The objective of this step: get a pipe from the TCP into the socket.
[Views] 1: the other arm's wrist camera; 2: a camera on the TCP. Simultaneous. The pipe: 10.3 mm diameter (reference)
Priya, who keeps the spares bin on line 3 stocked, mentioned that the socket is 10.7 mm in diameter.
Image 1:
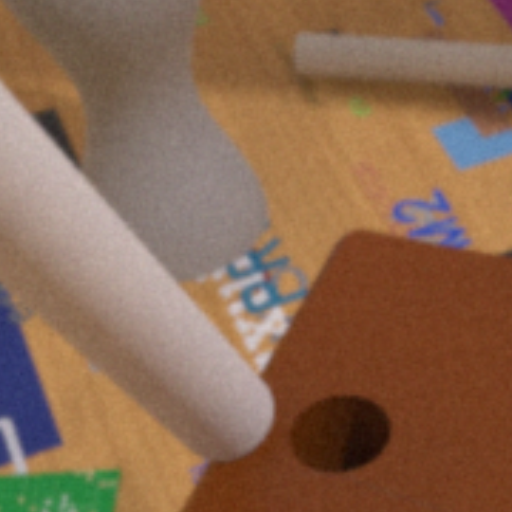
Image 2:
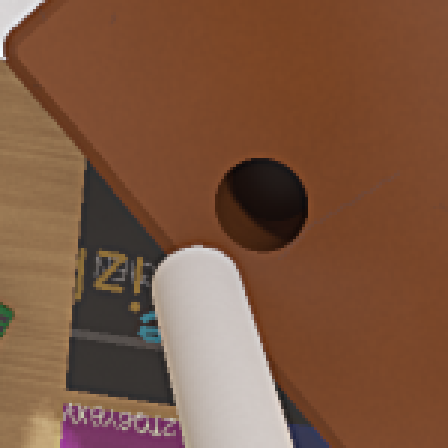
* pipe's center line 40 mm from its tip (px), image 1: [52, 241]
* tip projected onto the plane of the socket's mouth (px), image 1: [228, 426]

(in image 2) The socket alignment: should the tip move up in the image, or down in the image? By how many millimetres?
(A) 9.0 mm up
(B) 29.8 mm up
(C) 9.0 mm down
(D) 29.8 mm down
A
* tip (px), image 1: [225, 414]

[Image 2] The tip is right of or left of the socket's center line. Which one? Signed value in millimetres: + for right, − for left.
-7.6

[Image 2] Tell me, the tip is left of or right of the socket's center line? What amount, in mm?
left, 7.6 mm

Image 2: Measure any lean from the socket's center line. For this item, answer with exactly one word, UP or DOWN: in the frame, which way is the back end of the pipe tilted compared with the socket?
DOWN

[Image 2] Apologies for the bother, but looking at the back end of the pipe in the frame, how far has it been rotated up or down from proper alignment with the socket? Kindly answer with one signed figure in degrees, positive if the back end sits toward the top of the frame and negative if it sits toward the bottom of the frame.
-17.2°
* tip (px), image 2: [196, 287]

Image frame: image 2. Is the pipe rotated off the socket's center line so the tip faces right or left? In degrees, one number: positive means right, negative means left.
-12.6
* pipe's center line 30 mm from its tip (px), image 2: [234, 429]
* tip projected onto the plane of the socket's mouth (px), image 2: [198, 283]
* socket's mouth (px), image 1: [340, 433]
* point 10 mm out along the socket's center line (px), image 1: [327, 368]
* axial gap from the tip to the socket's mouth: 2.0 mm
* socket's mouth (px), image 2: [261, 205]
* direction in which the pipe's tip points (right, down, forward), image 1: [0.10, 0.35, 0.93]

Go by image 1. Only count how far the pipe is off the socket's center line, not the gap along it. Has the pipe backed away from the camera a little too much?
Yes

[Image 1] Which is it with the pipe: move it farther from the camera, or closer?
Move it closer to the camera, 4.4 mm.
